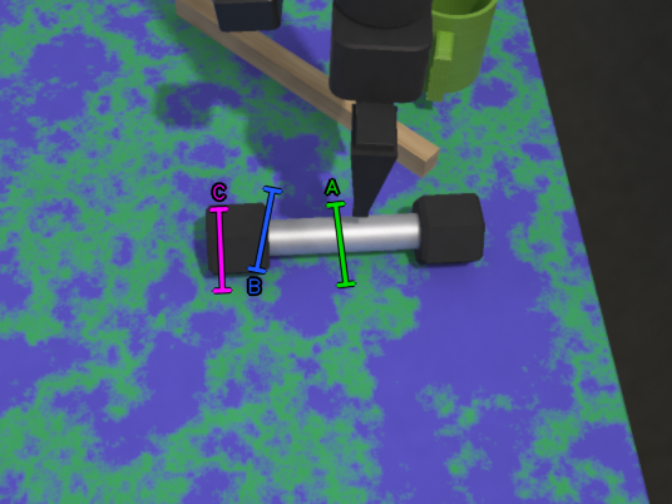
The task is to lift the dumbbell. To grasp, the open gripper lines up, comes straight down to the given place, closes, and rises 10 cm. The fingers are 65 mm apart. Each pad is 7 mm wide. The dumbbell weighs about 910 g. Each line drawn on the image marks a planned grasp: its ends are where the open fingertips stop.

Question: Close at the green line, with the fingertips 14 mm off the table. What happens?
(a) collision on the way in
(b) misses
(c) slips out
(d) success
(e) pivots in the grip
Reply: d
